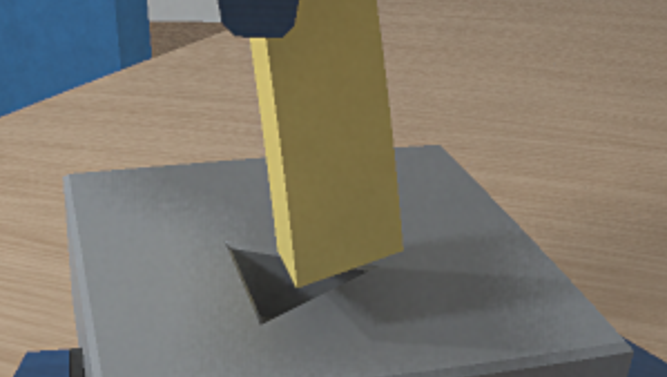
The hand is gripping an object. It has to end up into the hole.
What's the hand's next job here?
Swing the object's tail end 9.1° to the right and 13.0° toward the viewer, pivoting on its leading end. Turn it 6.4° anticlockwise, as seen from its tail end. Move the object 3.2 mm to the left and 2.2 mm away from the viewer. Then slide it straight in.
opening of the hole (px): (287, 275)
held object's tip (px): (326, 262)
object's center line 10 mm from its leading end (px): (312, 143)
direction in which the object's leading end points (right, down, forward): [0.16, 0.96, 0.24]
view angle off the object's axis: 73.6°
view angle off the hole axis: 59.8°
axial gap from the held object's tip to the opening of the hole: 2.7 mm
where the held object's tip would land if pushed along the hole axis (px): (324, 290)
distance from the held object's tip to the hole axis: 3.9 mm
